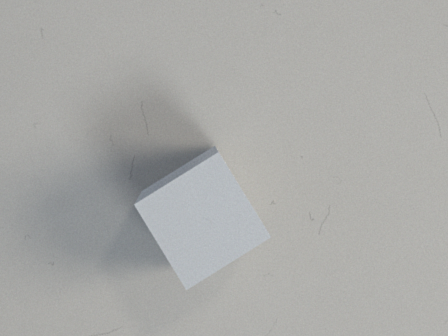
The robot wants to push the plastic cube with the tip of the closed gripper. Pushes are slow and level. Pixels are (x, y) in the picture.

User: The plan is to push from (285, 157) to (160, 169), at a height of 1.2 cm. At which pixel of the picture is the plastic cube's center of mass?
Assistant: (201, 212)

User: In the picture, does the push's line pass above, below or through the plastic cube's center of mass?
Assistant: Above it

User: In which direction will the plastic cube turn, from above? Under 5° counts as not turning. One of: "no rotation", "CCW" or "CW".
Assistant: CCW
